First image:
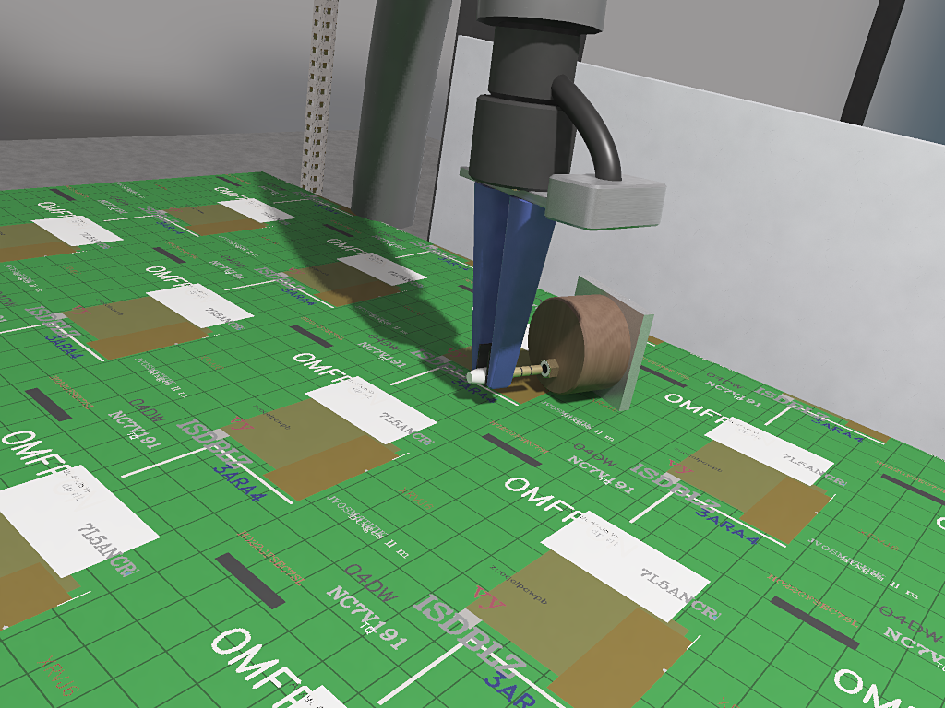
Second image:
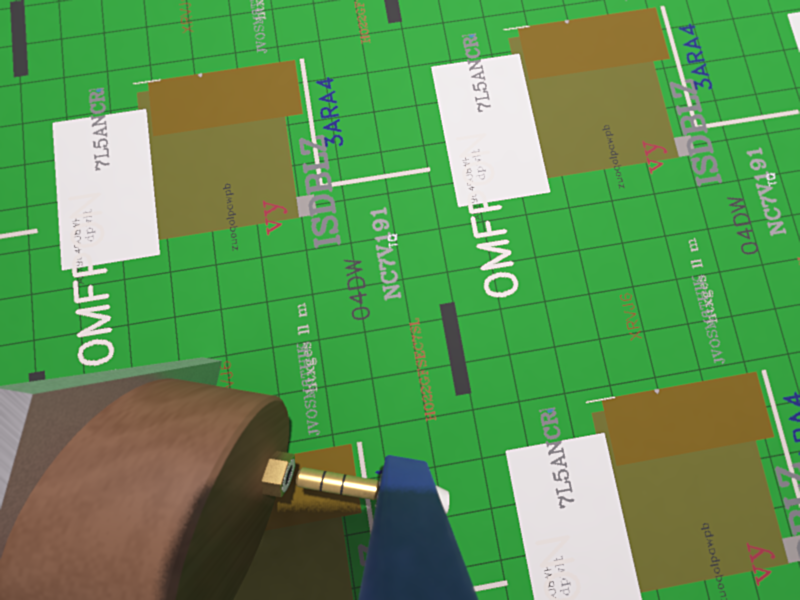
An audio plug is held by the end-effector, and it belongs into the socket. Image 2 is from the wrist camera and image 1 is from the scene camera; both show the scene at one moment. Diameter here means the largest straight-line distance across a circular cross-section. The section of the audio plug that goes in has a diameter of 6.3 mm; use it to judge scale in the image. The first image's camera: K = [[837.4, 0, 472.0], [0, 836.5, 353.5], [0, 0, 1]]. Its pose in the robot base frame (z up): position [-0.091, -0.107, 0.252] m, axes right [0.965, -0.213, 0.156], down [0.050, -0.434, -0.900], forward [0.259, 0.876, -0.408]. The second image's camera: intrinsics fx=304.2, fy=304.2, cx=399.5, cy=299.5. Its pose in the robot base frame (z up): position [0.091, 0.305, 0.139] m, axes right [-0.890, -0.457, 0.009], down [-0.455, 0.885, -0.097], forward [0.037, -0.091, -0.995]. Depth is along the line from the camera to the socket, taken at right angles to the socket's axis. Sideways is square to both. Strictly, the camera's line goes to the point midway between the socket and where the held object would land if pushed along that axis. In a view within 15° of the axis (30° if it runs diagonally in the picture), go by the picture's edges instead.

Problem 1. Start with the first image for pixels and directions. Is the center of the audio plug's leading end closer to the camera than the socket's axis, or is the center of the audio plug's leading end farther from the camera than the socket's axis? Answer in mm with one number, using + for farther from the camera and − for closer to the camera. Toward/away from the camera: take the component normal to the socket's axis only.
0.0
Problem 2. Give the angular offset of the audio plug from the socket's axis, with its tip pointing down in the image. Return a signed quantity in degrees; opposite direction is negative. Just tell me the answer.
0
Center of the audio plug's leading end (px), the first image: x=540, y=369
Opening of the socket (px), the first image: x=544, y=368
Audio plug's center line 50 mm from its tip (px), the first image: x=476, y=376
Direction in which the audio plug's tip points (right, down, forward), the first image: [0.85, -0.08, 0.51]
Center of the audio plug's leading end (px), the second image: x=298, y=476
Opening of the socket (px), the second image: x=288, y=474
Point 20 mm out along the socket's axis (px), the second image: x=342, y=484
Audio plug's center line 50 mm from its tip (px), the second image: x=431, y=499
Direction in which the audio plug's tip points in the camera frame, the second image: [-0.99, -0.16, 0.01]
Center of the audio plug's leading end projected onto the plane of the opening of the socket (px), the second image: x=288, y=474
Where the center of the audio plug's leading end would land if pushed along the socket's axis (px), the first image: x=544, y=368
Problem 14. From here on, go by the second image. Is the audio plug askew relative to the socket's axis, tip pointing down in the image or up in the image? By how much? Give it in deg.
0°
